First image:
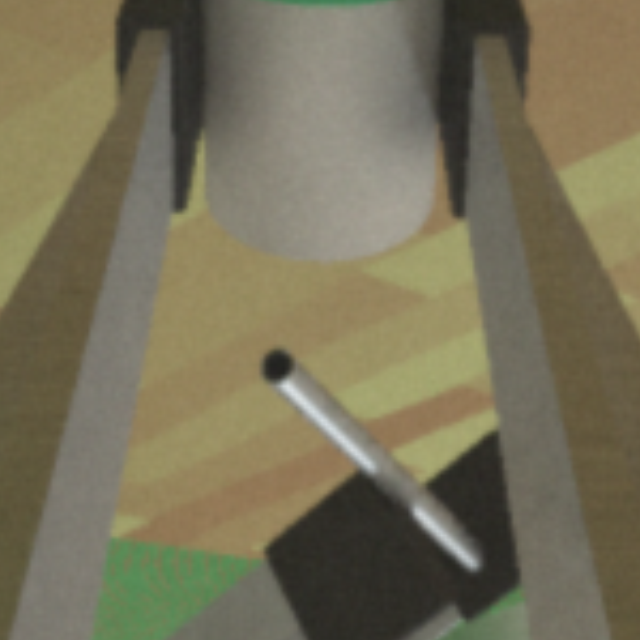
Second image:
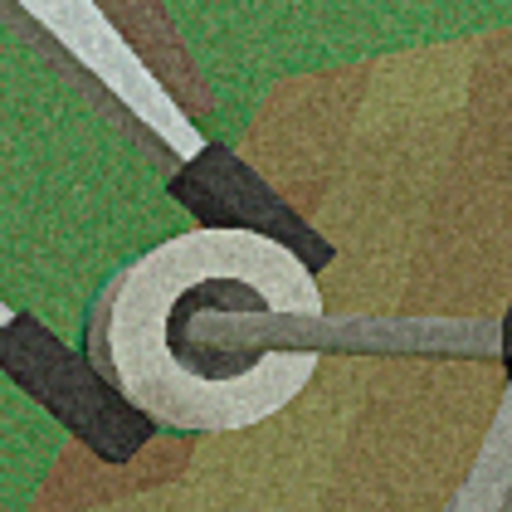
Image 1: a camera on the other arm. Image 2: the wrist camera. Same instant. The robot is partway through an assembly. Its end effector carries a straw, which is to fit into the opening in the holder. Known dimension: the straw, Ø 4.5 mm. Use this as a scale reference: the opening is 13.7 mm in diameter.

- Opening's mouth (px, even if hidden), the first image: (319, 188)
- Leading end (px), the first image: (276, 366)
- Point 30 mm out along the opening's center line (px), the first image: (314, 391)
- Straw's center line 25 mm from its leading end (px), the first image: (342, 429)
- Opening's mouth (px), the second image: (220, 328)
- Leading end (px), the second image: (201, 329)
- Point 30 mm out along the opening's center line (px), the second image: (263, 317)
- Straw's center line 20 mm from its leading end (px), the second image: (331, 334)
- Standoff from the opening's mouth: 0.0232 m
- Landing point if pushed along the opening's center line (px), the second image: (174, 336)
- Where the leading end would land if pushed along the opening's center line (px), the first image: (278, 205)
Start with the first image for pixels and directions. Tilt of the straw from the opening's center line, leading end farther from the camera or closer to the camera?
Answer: Closer
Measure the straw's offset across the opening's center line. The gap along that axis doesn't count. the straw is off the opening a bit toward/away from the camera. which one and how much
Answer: toward, 3.3 mm
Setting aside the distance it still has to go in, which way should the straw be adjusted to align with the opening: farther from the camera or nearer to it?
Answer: Farther
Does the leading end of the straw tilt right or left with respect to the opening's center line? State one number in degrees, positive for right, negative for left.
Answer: -20
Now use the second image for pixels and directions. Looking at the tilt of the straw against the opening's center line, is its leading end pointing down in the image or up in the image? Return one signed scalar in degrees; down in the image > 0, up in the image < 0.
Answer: -3
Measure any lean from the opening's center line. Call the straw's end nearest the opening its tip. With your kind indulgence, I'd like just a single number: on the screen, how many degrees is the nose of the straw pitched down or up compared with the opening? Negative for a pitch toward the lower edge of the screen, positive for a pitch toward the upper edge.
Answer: +3°
